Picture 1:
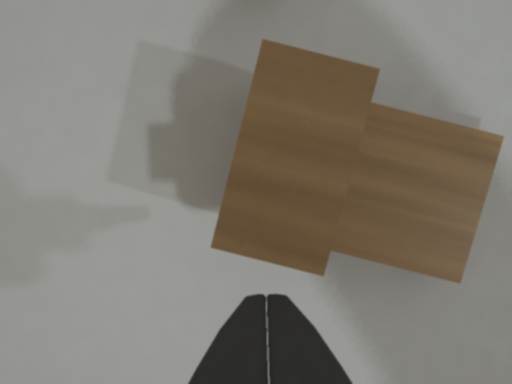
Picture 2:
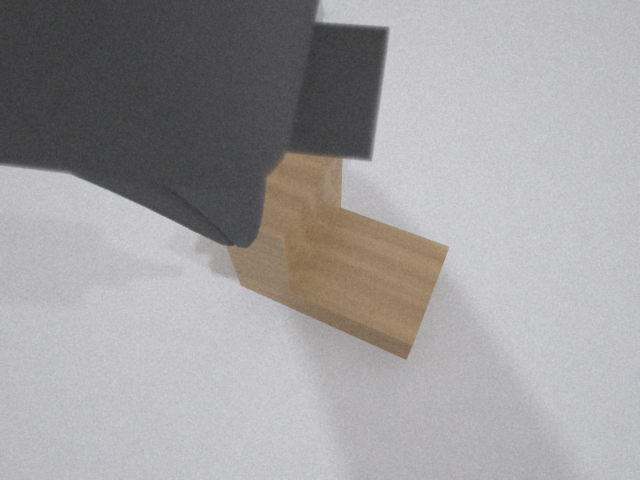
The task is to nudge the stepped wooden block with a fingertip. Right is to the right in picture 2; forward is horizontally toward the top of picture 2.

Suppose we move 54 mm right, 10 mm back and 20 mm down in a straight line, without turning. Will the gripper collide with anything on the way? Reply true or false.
false
